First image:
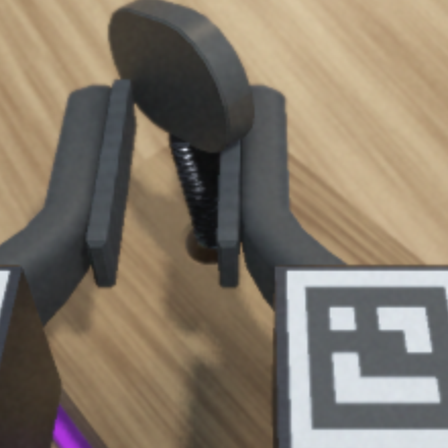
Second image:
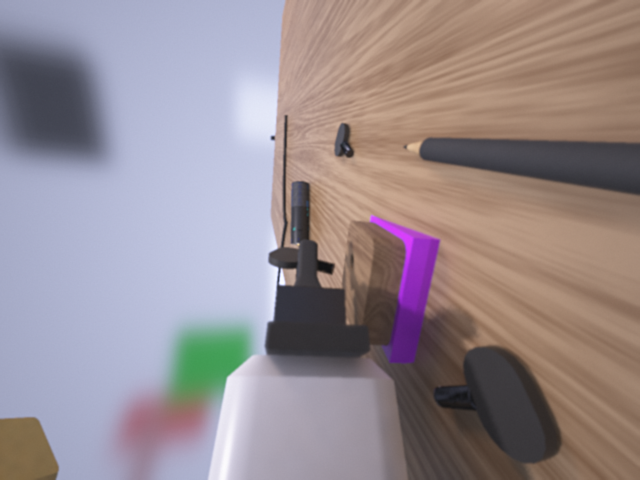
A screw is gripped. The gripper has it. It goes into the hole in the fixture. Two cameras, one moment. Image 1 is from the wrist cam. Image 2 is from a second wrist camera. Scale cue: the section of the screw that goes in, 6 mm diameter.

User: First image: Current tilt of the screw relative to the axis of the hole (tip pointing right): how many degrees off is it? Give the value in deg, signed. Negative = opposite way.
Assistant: 8.0

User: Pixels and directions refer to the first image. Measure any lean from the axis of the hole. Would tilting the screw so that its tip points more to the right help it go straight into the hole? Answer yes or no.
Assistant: no

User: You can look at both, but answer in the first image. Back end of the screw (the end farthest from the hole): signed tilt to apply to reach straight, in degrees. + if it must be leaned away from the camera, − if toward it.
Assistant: -18.7°

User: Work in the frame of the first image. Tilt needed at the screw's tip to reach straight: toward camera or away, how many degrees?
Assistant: Away, 18.7°

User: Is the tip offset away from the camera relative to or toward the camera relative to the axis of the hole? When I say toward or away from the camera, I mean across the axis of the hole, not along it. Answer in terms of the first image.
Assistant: Toward

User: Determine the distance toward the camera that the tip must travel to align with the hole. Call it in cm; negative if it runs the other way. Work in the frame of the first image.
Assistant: -0.59

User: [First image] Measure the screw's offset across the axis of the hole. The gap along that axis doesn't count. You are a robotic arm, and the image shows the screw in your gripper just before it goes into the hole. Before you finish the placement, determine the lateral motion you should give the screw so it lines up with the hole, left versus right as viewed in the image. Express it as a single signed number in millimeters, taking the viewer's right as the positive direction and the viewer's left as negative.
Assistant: -1.2 mm

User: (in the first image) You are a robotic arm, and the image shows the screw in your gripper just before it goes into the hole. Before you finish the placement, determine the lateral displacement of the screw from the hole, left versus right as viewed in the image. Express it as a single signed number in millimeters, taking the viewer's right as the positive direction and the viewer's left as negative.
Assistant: +1.2 mm
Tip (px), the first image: [219, 234]
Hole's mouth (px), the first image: [210, 239]
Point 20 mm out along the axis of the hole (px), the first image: [200, 143]
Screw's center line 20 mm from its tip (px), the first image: [181, 94]
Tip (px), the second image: [333, 269]
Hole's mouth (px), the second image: [351, 261]
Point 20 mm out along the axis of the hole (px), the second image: [310, 258]
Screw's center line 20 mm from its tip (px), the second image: [293, 258]
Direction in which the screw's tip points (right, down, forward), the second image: [0.95, 0.22, -0.24]
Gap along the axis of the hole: 0.94 cm
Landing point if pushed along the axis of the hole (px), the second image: [353, 270]
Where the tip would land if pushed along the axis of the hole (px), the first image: [223, 276]

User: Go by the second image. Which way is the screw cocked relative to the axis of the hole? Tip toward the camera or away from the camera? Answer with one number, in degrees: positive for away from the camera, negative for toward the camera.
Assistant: -17.6

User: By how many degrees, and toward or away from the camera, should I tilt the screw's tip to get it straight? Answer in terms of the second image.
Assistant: 17.6 degrees, away from the camera.

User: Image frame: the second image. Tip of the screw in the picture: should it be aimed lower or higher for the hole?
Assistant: higher

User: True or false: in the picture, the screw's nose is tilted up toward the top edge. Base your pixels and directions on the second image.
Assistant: False
